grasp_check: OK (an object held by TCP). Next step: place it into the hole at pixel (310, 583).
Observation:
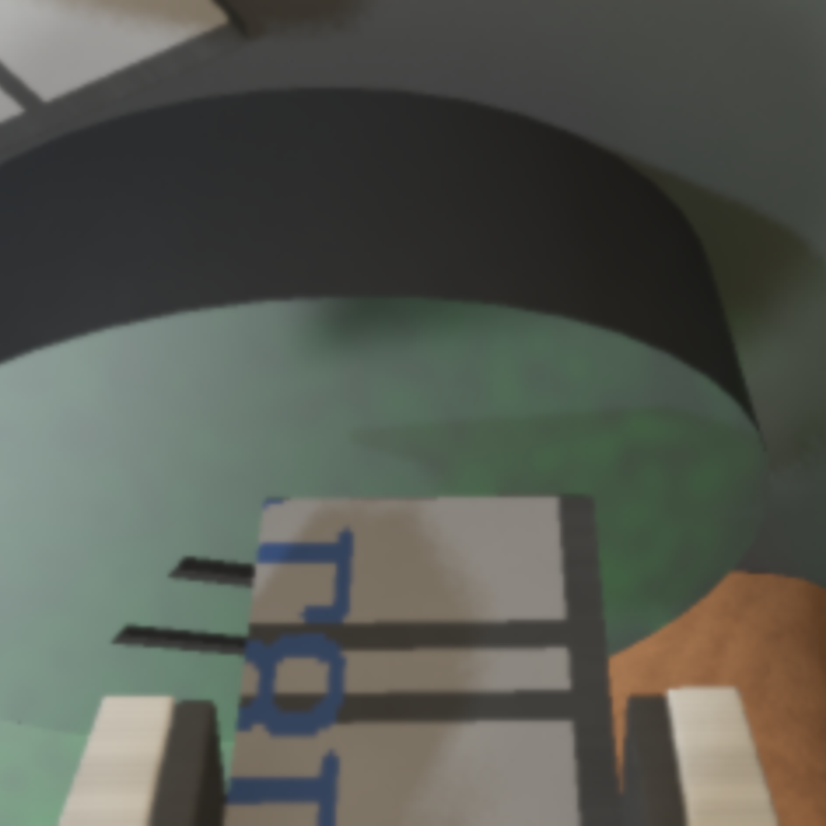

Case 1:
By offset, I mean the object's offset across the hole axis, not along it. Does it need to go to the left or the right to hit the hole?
left

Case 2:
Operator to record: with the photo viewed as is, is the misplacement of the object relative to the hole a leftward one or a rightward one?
Rightward

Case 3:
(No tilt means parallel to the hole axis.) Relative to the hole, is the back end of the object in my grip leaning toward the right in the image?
No

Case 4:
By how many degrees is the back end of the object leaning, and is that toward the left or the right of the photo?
6.2°, toward the left.

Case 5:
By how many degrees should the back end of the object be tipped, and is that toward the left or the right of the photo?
6.2°, toward the right.

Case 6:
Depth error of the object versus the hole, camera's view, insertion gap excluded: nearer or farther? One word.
nearer

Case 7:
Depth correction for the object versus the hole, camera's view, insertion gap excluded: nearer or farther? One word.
farther

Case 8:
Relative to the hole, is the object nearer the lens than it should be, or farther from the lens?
Nearer

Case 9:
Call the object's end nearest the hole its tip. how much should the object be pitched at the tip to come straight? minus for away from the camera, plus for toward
+4.2°

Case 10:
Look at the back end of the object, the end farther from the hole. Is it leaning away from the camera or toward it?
Toward it

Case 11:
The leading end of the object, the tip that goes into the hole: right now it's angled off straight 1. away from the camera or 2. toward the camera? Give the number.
1

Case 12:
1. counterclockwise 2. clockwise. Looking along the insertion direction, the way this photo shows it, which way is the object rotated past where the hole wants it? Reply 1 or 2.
1

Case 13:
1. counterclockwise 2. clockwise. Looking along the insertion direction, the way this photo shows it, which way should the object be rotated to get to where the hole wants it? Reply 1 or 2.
2
